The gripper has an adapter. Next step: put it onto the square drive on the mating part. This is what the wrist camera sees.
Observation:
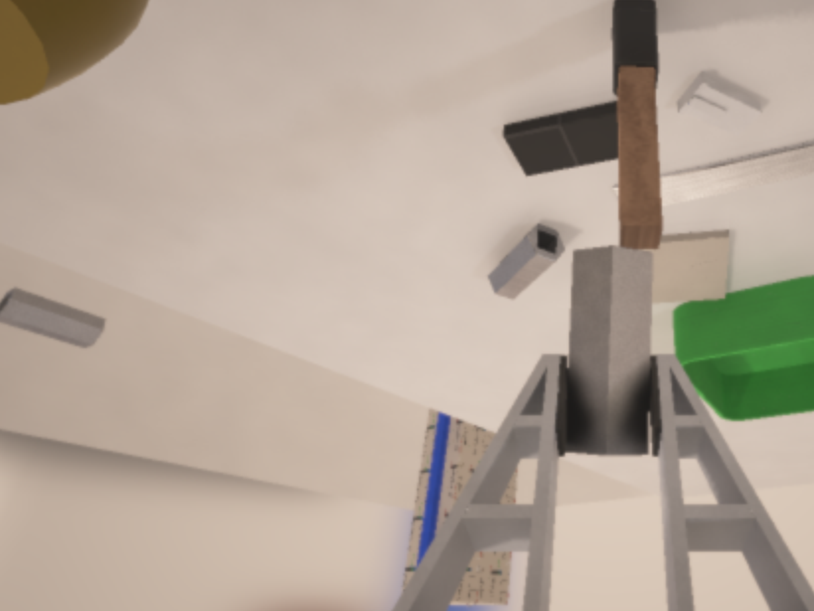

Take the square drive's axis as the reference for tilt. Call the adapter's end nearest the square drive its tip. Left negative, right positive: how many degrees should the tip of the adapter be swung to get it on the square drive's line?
-3°
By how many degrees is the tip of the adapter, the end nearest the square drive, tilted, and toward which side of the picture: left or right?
3° to the right
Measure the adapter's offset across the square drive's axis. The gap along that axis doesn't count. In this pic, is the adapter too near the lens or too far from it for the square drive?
Too near
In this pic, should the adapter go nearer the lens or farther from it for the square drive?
Farther
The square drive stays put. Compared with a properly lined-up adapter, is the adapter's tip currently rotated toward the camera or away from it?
The tip is rotated 20° toward the camera.
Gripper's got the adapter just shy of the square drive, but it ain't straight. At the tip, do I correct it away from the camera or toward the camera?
Away
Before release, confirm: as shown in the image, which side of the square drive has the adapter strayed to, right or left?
Left
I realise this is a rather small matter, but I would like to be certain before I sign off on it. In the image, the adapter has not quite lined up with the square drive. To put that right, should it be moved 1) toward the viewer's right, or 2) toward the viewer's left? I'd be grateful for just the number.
1
